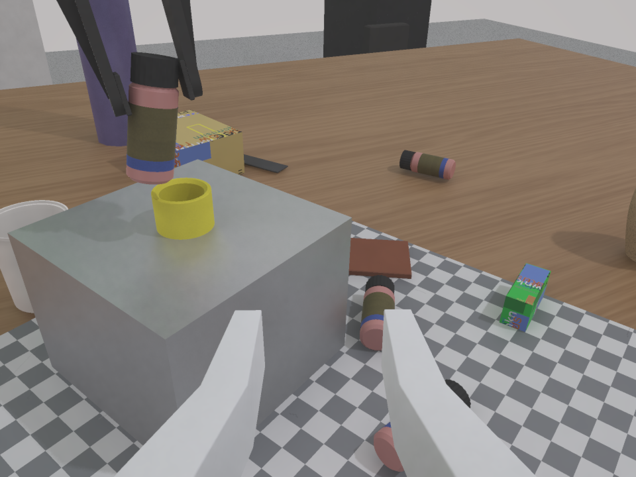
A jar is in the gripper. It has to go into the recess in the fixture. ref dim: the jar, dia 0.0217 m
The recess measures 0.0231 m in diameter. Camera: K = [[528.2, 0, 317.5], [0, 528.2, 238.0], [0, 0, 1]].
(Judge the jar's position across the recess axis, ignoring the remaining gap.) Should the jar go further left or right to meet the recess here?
right

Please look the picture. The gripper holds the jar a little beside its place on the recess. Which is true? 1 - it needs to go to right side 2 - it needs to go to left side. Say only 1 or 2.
1

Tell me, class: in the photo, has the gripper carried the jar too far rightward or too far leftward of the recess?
It has carried it too far leftward.

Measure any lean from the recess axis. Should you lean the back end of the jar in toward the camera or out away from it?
toward

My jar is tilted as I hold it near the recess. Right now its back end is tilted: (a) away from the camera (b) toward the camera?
a

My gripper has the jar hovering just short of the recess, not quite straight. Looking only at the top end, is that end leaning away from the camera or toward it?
Away from the camera.

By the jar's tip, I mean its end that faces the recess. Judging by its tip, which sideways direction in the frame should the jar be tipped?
Right

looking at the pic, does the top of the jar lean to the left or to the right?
right

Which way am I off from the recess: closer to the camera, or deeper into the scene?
Closer to the camera.

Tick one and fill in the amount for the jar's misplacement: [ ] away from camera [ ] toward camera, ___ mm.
Toward camera, 10.4 mm

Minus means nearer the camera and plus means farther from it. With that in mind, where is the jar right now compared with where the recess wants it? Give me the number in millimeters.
-10.4 mm
